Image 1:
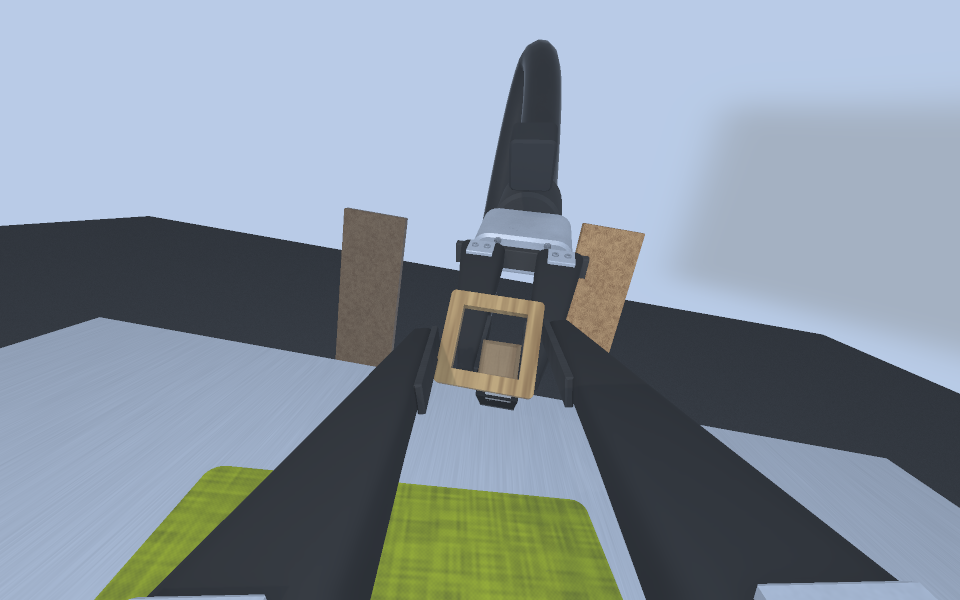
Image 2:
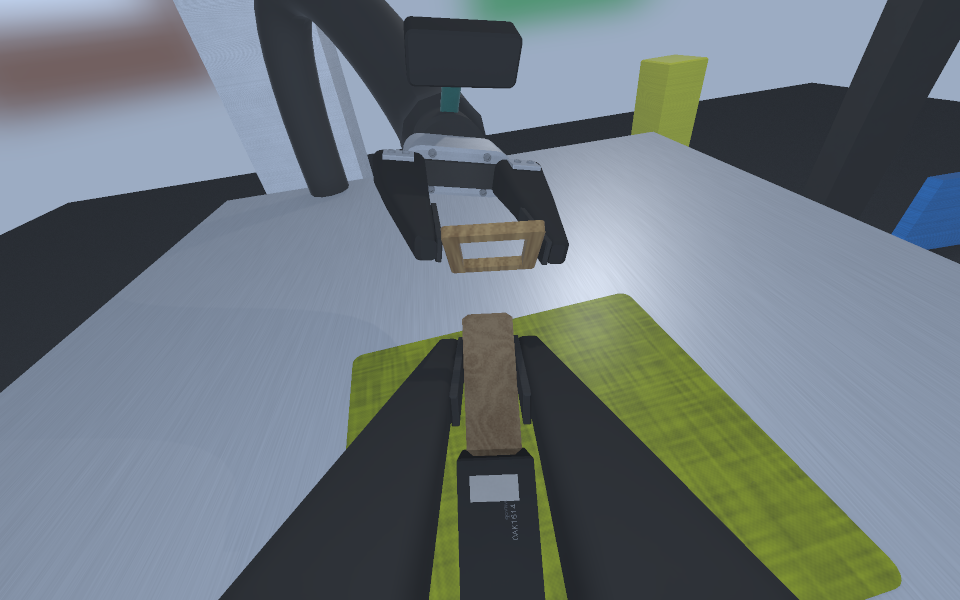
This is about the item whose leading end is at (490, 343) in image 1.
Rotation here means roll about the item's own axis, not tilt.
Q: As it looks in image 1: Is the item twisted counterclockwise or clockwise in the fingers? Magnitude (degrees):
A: 13 degrees clockwise
